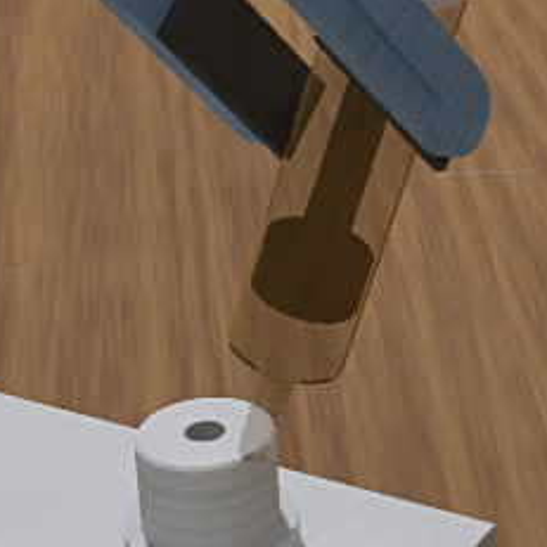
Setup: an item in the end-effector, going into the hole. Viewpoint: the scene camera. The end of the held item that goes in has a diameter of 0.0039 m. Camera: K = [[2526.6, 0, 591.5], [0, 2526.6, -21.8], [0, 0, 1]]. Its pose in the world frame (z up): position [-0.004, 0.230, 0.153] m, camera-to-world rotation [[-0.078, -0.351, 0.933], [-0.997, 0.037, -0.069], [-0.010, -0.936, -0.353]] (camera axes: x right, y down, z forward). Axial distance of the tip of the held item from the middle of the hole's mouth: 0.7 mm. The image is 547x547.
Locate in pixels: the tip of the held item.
(252, 453)

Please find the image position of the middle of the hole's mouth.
(204, 431)

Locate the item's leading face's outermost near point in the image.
(252, 461)

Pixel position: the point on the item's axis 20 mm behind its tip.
(304, 292)

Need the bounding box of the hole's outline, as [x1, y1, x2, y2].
[183, 420, 225, 442]

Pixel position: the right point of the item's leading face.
(266, 455)

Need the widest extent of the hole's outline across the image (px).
42 px

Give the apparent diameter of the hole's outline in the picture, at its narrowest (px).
21 px

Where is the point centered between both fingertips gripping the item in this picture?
(380, 128)

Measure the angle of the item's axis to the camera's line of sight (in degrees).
59°

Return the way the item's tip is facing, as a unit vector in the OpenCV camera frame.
[-0.32, 0.89, 0.32]

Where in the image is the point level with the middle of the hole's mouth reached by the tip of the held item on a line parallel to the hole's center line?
(252, 458)

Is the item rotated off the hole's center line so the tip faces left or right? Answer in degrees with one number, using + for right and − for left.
-19

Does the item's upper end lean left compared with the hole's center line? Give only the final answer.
No

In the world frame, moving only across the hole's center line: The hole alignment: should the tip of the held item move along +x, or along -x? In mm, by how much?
+x, 6 mm

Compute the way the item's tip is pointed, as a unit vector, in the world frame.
[0.01, 0.33, -0.95]

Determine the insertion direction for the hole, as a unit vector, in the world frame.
[0.00, 0.00, -1.00]

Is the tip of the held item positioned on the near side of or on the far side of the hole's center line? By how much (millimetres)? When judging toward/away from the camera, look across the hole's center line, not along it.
Near side, 7 mm

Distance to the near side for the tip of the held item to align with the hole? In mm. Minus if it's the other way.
-7
